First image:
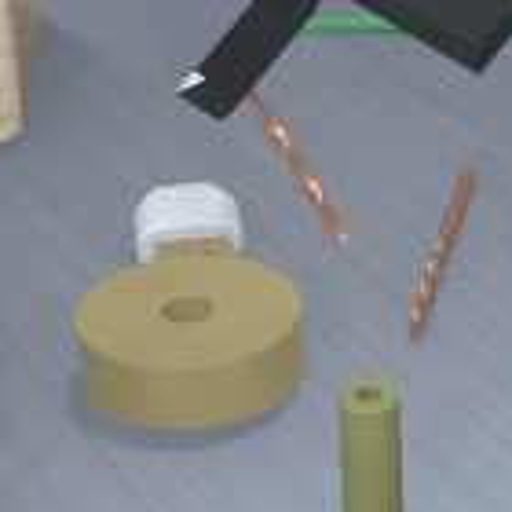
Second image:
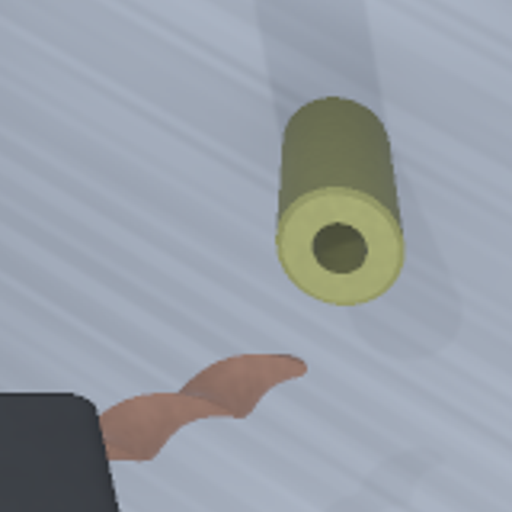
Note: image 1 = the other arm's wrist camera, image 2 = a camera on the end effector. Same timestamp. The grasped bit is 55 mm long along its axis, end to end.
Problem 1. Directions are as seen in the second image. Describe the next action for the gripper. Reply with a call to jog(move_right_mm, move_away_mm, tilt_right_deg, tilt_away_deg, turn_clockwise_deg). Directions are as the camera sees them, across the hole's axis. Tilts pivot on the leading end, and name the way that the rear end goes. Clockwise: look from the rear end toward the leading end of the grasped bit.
jog(3.0, 0.1, 34, -1, 0)
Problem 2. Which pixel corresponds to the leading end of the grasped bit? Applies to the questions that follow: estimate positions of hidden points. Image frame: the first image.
[342, 239]
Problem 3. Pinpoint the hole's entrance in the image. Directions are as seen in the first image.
[368, 394]
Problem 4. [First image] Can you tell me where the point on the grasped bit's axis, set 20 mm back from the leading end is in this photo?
[254, 98]
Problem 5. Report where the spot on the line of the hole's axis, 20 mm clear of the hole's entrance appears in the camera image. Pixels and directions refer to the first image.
[363, 254]
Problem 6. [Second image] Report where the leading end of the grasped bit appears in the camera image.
[283, 366]
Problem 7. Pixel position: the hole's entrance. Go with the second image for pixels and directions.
[339, 248]
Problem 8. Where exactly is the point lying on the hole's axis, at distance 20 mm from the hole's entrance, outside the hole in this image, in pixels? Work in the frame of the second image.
[344, 366]
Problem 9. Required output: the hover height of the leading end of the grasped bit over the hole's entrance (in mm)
21.3 mm
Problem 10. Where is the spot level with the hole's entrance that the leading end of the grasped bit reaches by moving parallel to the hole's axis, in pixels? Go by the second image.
[289, 242]
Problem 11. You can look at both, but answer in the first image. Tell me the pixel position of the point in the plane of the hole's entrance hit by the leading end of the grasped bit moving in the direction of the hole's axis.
[348, 387]
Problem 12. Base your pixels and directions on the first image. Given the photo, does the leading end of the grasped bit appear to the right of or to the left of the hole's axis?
left
